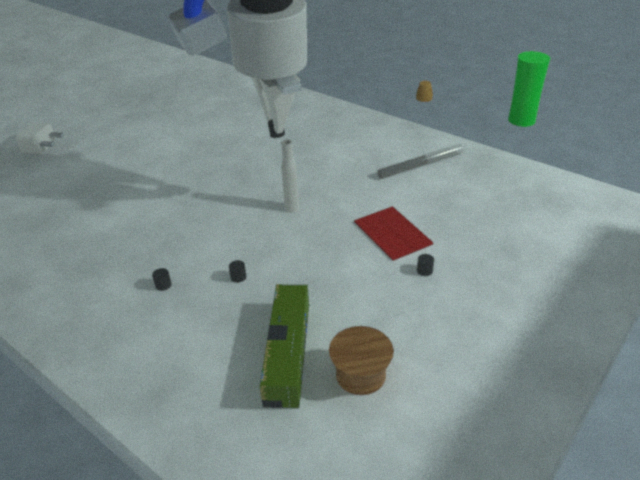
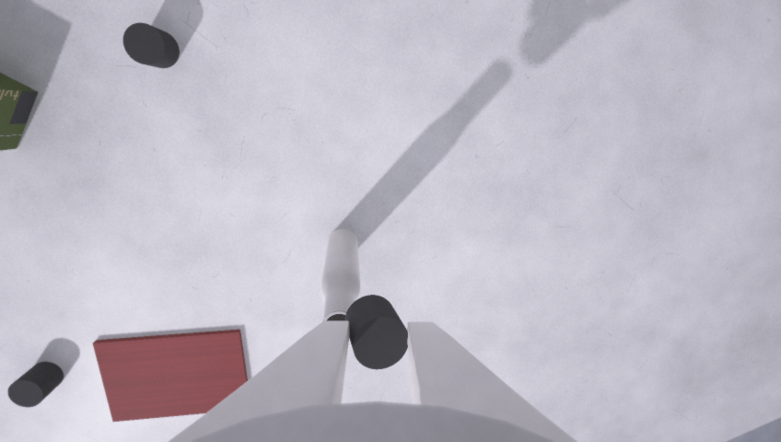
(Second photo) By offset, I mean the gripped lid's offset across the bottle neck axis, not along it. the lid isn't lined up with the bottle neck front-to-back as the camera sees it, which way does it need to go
back, away from the camera

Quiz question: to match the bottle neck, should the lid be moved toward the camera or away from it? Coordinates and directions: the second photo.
Away from it

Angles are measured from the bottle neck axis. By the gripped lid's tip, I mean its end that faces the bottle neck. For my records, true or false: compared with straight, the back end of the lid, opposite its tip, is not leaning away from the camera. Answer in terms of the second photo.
True

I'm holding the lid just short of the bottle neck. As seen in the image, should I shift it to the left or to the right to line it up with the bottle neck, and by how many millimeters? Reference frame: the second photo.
To the left, 9 mm

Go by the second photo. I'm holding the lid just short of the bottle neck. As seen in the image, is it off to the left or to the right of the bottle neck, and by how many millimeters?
To the right, 9 mm

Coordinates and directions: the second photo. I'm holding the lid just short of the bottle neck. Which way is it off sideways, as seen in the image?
Right.

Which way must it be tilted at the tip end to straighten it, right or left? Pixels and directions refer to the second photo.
right

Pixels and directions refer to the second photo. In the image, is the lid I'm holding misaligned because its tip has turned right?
No

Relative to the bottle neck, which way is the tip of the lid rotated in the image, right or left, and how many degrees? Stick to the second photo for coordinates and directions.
Left, 9 degrees
